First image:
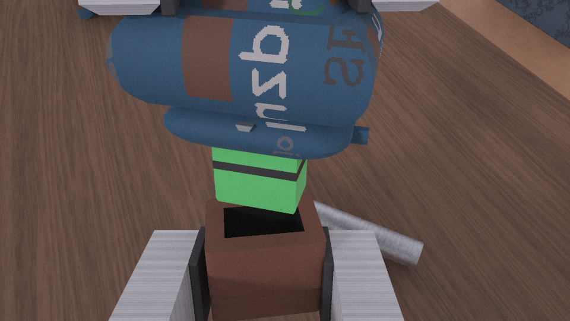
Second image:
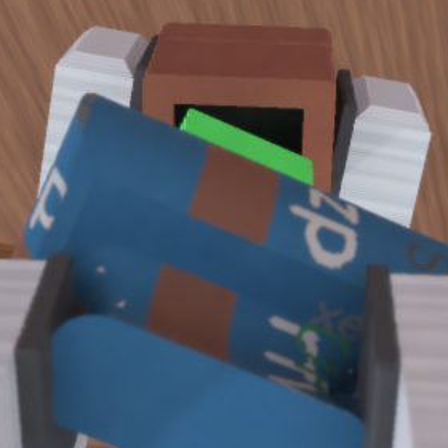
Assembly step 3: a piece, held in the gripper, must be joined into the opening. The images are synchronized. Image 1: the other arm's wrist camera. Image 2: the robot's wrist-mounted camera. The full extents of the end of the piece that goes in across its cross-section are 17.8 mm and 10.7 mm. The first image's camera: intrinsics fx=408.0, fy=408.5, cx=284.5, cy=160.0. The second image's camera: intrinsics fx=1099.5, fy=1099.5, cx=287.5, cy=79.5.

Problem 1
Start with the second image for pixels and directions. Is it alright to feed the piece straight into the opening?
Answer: No. Roll the piece 23.2 deg counterclockwise, as seen from its back end. Then slide it straight in.

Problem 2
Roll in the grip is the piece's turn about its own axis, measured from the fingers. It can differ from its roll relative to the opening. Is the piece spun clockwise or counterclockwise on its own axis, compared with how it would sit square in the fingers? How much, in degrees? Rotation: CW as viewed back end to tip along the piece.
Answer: 23.2 deg clockwise
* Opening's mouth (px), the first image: [262, 219]
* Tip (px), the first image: [262, 194]
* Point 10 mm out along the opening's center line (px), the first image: [262, 183]
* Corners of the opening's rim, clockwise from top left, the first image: [223, 207], [296, 202], [304, 231], [224, 238]
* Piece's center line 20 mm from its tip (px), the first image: [261, 112]
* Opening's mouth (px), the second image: [238, 142]
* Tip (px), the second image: [235, 165]
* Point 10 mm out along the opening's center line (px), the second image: [234, 173]
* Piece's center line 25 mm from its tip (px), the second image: [222, 262]
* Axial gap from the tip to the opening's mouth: 0.7 cm
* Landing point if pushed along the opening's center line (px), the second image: [237, 143]
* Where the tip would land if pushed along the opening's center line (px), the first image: [262, 219]
